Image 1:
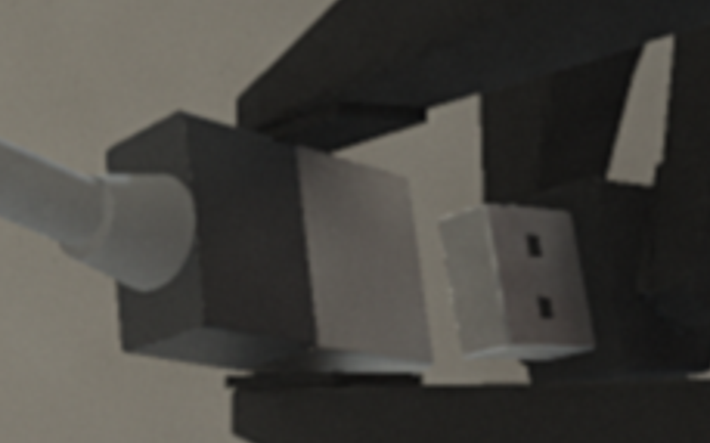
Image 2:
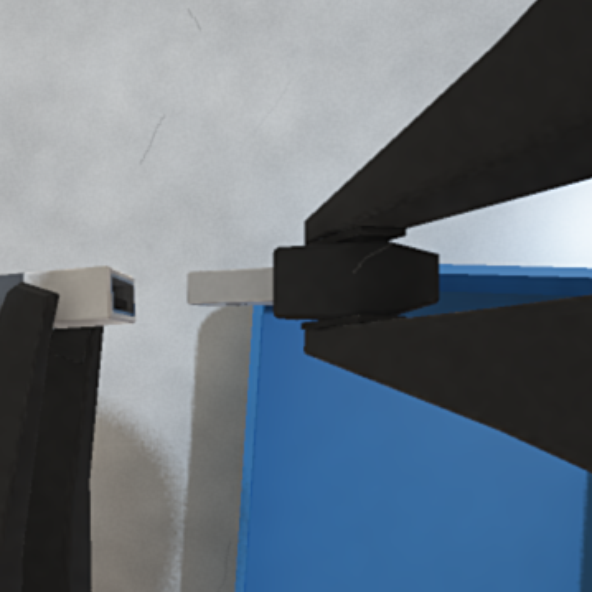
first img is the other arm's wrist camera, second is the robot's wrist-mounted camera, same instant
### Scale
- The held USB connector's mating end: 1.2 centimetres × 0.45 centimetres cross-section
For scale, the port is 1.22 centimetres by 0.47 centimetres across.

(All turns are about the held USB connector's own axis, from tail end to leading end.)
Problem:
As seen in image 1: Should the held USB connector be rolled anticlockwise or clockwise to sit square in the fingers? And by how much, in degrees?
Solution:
Anticlockwise, 3°

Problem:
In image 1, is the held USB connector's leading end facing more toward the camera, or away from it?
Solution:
Toward

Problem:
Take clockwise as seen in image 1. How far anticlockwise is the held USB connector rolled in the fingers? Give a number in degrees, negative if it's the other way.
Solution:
-3

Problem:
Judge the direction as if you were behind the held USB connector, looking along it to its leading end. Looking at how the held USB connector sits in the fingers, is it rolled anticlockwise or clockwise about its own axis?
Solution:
Anticlockwise

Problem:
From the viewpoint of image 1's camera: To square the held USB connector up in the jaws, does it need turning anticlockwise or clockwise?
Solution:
Anticlockwise
